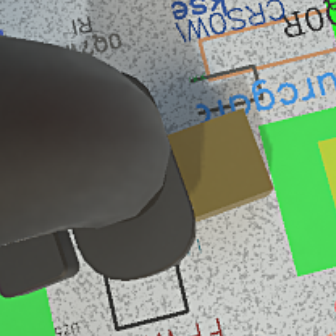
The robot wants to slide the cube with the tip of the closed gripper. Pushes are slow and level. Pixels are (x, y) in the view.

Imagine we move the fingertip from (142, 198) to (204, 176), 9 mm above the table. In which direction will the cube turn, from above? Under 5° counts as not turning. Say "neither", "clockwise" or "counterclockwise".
neither
